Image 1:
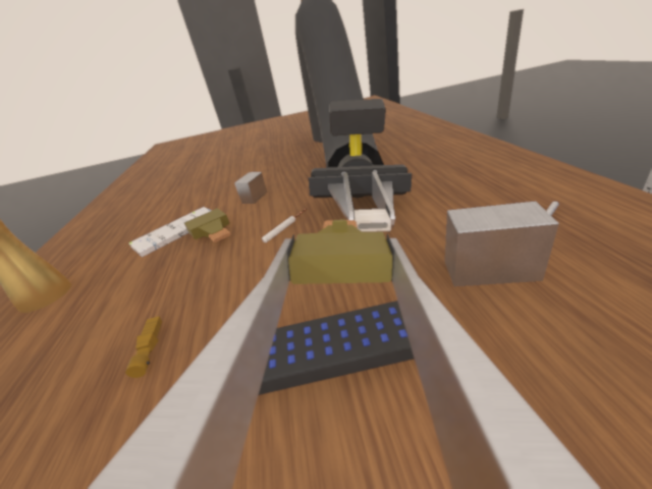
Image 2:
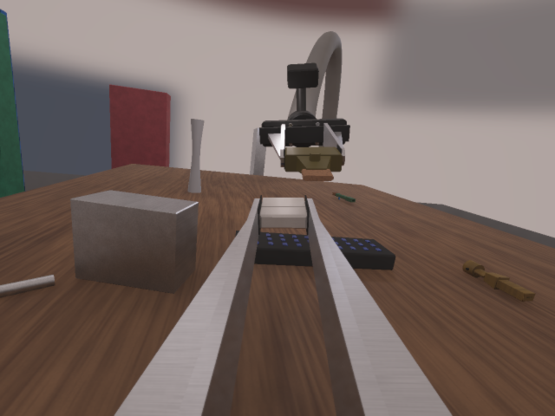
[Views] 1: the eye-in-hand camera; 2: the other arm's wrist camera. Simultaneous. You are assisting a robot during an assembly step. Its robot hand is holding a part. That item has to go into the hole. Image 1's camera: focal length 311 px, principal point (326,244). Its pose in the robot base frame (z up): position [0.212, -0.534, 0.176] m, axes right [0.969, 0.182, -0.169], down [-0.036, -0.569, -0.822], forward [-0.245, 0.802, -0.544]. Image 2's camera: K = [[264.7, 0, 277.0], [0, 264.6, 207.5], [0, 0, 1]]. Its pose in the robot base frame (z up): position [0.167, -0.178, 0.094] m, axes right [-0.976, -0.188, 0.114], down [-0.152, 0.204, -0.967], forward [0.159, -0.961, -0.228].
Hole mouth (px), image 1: (372,225)
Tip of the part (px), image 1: (340,223)
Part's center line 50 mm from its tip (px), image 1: (340,253)
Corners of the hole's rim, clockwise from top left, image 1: (357,223), (388,222), (387,228), (358,229)
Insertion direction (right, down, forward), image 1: [0.03, -0.40, 0.91]
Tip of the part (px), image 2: (318,178)
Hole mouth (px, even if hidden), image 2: (283,203)
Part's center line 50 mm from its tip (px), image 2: (312,159)
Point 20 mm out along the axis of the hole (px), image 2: (283,193)
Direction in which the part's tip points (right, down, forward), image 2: [-0.03, 0.42, -0.91]
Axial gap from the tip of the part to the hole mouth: 21 mm
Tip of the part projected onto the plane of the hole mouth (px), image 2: (322,188)
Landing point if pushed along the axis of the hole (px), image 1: (339,213)
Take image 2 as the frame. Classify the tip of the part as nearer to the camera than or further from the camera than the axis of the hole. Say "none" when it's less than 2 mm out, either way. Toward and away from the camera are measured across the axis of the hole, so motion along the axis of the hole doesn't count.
Nearer
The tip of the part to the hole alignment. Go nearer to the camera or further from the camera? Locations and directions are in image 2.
Further
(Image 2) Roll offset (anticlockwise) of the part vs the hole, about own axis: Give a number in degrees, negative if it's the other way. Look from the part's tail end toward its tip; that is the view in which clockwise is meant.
-0.1
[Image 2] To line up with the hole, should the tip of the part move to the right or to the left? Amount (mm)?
Left, 25 mm
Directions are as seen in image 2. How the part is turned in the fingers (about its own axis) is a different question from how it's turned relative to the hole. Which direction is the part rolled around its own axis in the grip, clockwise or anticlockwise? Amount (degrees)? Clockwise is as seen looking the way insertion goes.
Anticlockwise, 1.4°
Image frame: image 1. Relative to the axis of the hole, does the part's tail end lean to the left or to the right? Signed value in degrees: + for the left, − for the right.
0.5
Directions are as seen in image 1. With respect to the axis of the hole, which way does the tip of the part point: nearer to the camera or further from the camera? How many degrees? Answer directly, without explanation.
Further, 1.9°
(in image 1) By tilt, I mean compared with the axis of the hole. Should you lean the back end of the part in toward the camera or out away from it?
away
